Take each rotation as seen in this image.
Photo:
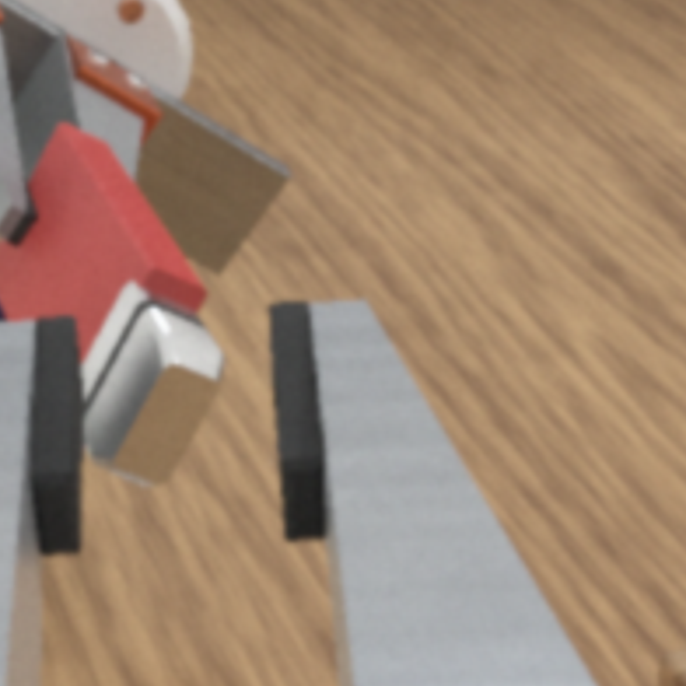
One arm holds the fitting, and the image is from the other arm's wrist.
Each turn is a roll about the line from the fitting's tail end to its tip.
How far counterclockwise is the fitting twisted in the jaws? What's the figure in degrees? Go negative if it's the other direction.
5.9
